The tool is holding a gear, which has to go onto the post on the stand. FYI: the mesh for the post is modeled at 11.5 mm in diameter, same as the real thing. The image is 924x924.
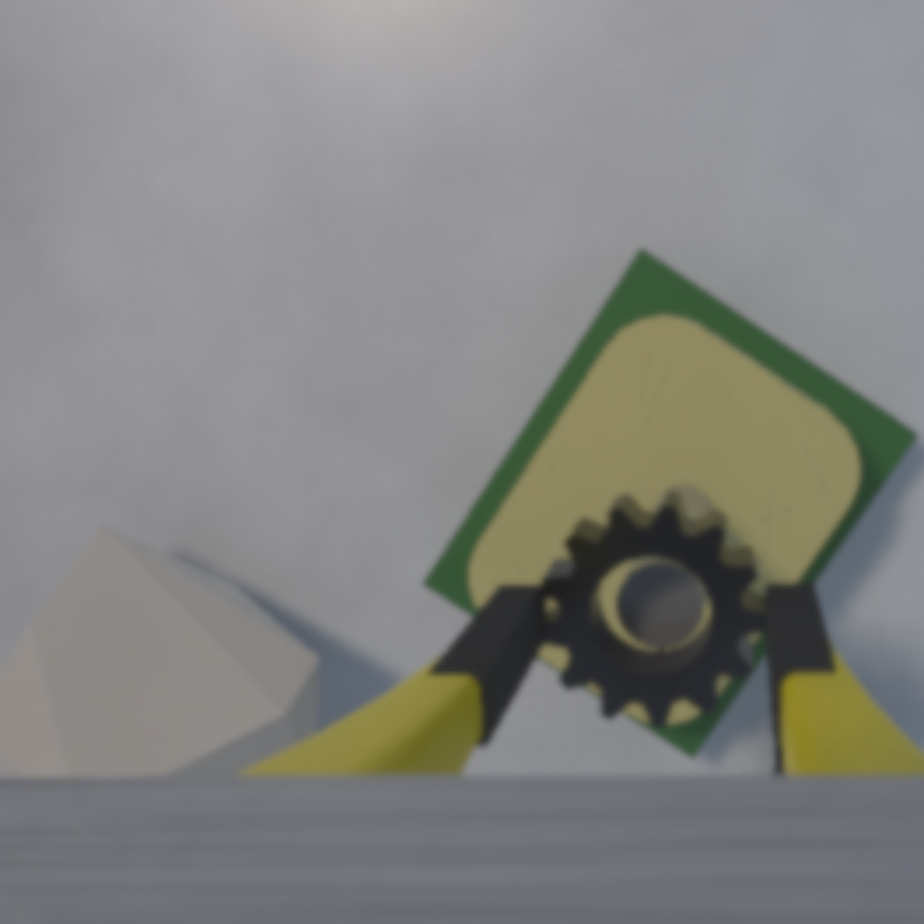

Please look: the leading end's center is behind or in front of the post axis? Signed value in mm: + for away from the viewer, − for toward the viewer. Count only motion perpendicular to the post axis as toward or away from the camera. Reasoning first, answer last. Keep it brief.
Leading end at (656, 595), post at (659, 605)
Gap along the axis ≈ 1.0 mm
Pushed straight on, it lands at (657, 593)
Its miss has a component of 10.9 px toward the viewer
Scale that way ≈ 7.51 px/mm
Offset = 10.9 / 7.51 = 1.5 mm
=> -1.5
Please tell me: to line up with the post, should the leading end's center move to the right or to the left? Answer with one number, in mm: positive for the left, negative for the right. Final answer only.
-0.7
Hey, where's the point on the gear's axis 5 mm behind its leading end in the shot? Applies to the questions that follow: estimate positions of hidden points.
(653, 606)
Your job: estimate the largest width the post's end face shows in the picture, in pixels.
88
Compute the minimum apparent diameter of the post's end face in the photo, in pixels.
86
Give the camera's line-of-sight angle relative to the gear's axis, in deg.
16
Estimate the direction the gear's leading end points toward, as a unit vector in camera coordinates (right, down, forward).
[0.02, -0.11, 0.99]
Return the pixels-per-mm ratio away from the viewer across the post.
7.5
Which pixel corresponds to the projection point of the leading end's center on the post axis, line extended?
(659, 607)
